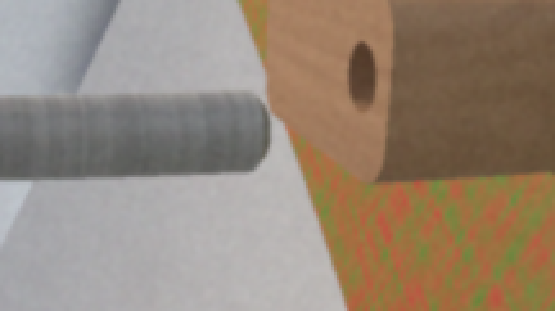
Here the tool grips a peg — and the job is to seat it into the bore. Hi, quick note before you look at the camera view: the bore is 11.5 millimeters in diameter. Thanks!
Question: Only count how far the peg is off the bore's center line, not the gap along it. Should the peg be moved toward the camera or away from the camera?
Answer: away from the camera
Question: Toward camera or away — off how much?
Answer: 20.9 mm toward the camera.
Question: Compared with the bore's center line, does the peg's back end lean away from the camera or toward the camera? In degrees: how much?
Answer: 2° toward
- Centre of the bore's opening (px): (362, 77)
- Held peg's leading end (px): (261, 130)
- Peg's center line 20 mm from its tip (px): (117, 135)
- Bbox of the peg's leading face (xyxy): [251, 102, 271, 159]
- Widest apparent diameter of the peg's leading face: 56 px
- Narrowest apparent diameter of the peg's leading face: 19 px
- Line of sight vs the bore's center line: 66°
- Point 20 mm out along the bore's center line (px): (245, 80)
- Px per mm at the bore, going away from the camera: 2.5
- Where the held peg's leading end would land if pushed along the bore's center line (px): (420, 125)
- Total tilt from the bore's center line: 3°
